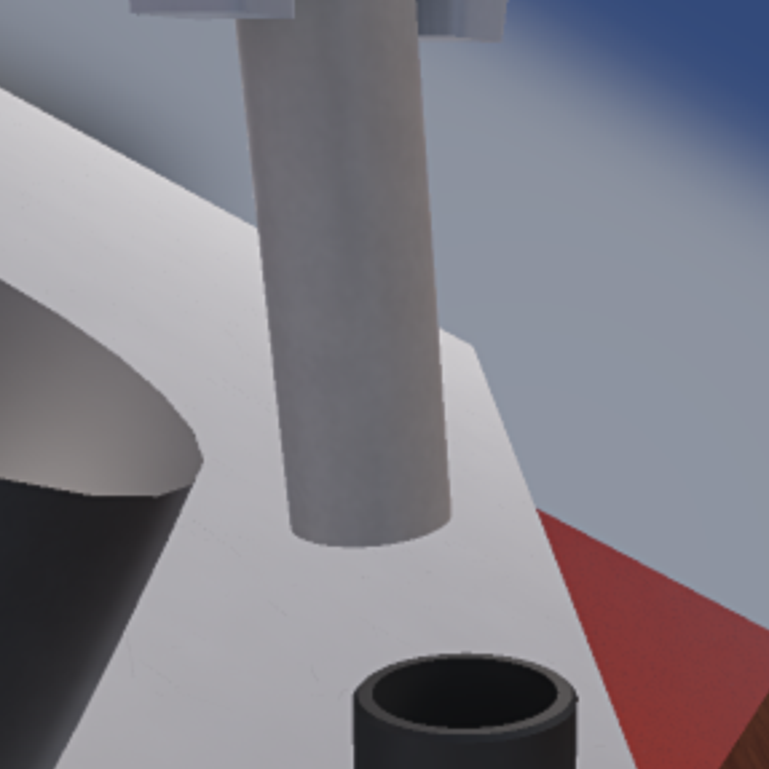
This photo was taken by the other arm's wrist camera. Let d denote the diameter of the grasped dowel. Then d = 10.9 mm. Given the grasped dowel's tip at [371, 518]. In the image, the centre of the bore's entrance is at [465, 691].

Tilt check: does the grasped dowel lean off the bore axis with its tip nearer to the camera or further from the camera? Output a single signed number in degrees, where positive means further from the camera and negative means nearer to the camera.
3
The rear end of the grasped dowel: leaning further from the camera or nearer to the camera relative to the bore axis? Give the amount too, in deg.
3 degrees nearer
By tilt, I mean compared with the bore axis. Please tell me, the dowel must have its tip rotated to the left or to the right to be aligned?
To the left.
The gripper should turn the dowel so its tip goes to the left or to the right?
So the tip goes to the left.
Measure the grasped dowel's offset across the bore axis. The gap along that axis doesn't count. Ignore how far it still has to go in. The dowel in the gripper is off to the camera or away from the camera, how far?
Away from the camera, 4 mm.
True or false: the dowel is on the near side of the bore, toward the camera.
False
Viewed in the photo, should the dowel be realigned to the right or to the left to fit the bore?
Right
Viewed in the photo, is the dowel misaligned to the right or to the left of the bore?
Left
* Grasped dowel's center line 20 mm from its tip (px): [344, 218]
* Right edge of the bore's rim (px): [557, 690]
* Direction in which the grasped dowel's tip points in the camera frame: [0.05, 0.93, 0.37]
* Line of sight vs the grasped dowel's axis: 71 degrees
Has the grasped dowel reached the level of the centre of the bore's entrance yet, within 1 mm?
No
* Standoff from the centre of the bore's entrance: 11 mm
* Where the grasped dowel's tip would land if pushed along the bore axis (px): [374, 668]
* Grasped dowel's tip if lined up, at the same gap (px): [465, 536]
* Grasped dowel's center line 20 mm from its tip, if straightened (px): [365, 215]
